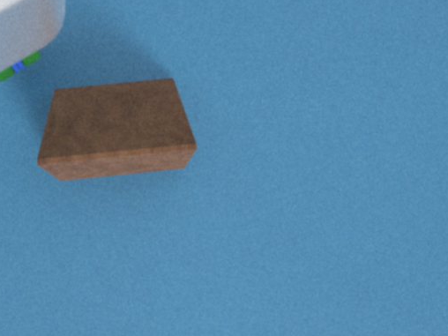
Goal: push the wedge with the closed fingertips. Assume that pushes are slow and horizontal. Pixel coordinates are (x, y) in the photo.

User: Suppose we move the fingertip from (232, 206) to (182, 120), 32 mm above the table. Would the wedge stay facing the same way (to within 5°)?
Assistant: No.

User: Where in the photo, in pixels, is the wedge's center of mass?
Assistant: (117, 134)

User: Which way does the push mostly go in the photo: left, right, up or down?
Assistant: up
